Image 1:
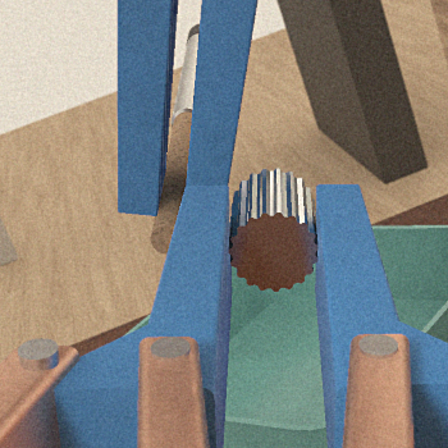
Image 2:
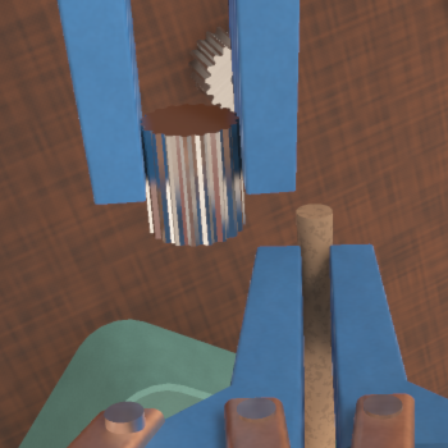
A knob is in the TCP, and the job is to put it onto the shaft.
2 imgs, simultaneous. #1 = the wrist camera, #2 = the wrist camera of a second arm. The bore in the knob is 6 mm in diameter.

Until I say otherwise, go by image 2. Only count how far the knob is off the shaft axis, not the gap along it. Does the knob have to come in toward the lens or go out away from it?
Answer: out

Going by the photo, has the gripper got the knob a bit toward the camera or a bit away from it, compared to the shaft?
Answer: A bit toward the camera, 9 mm.

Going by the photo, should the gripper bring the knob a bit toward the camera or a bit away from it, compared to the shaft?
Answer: A bit away from the camera, 9 mm.

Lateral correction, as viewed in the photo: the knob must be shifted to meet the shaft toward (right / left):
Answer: Right
